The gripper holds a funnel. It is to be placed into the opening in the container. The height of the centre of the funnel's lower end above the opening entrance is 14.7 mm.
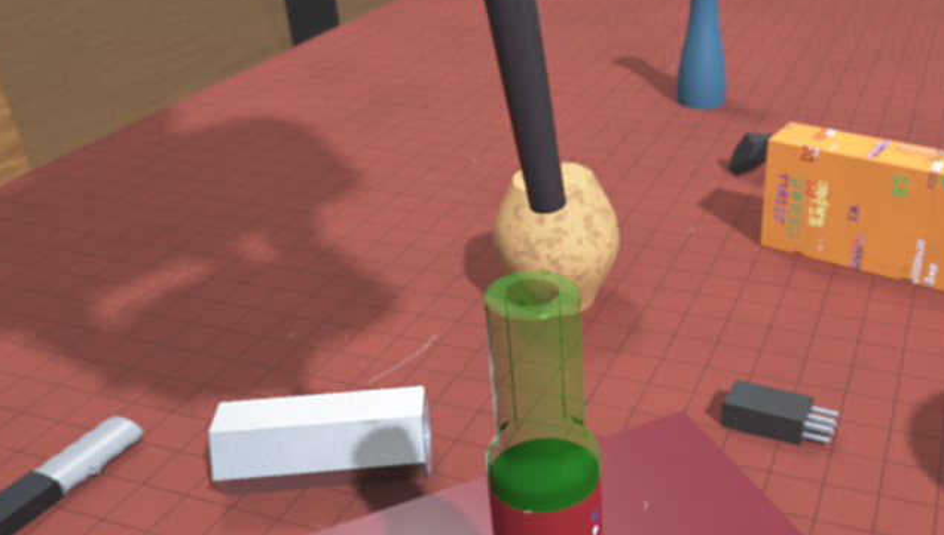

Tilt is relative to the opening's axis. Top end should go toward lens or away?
away

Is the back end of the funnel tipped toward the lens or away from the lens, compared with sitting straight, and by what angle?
Toward the lens, 6°

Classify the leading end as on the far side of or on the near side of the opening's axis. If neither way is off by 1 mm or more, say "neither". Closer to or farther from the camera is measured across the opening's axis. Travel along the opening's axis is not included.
near side

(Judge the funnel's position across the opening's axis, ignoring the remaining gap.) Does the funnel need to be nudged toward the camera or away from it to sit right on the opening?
Away from it

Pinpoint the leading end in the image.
(547, 203)

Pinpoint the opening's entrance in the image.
(531, 292)

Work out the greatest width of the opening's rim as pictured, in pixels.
55

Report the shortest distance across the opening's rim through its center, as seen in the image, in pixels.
27

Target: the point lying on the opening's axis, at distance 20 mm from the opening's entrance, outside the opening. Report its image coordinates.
(522, 156)

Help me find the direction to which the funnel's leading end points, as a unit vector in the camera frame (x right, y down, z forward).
[0.12, 0.77, 0.63]

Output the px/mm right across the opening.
7.2

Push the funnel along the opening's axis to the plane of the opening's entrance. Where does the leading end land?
(553, 302)

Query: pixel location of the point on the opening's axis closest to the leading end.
(525, 195)
